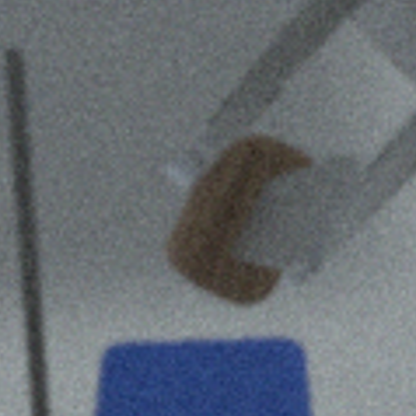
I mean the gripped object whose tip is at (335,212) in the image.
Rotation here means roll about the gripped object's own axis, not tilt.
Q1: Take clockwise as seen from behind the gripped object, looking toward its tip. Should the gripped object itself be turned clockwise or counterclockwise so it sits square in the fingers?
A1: Counterclockwise

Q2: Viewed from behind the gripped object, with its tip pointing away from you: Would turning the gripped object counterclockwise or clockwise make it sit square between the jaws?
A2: Counterclockwise

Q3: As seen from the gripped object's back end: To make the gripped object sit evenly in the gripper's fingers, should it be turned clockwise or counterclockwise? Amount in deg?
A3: Counterclockwise, 17.4°

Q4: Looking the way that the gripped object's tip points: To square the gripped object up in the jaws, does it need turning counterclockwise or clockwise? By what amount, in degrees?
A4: Counterclockwise, 17.4°
